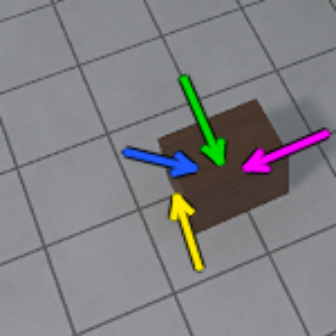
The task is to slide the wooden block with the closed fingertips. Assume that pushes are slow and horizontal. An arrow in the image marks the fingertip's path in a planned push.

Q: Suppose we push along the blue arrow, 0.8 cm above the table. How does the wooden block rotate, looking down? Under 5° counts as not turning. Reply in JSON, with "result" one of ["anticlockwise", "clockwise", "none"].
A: {"result": "anticlockwise"}
